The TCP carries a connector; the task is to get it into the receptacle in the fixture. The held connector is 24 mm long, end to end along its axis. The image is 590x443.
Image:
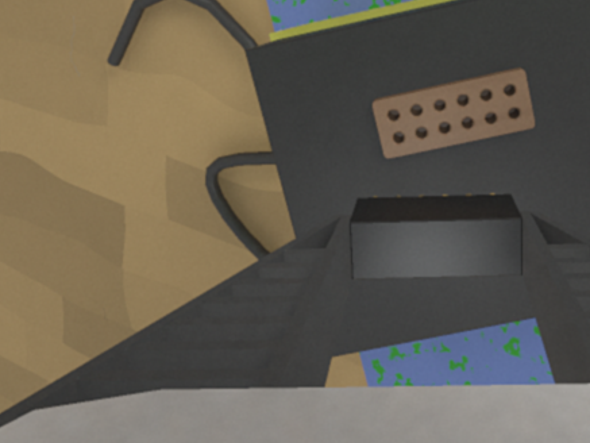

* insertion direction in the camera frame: [0.02, -0.20, 0.98]
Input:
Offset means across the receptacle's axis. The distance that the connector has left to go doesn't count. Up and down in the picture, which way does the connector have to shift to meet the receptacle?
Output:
Up
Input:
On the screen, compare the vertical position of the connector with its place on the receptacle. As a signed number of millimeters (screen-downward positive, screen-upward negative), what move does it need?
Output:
-20.9 mm
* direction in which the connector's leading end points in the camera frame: [0.00, -0.17, 0.99]
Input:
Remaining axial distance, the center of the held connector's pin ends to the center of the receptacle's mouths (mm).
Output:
Hard to tell from nearly end-on: probably 0 to 5 mm. A look from the side would help.
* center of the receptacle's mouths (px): (453, 114)
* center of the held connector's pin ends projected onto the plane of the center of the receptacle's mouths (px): (433, 207)
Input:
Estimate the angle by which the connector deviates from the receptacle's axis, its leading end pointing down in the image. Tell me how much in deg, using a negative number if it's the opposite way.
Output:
2
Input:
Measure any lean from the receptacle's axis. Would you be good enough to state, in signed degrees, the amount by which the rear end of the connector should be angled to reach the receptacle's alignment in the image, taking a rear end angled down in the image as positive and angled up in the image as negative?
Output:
+2°
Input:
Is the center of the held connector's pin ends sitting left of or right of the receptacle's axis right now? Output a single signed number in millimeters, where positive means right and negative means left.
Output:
-4.2
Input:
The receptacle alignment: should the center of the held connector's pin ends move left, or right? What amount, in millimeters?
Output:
right, 4.2 mm
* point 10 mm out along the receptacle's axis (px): (455, 124)
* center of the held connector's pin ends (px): (433, 210)
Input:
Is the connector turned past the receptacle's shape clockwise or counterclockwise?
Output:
clockwise
